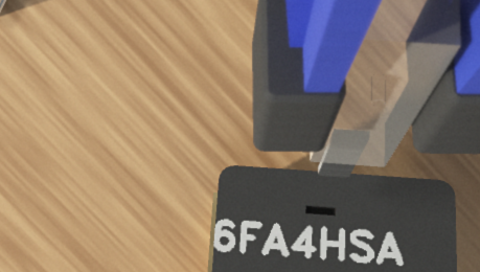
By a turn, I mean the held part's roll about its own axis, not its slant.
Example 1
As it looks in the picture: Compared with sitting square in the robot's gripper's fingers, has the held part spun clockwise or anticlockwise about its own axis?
clockwise
